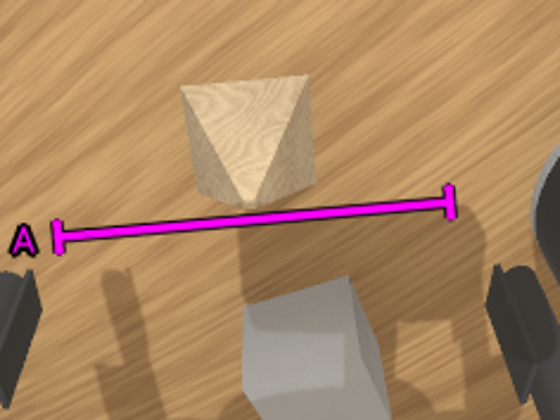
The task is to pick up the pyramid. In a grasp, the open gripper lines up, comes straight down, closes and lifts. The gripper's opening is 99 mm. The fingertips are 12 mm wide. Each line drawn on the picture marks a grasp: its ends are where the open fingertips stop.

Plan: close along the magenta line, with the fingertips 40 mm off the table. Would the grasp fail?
Yes
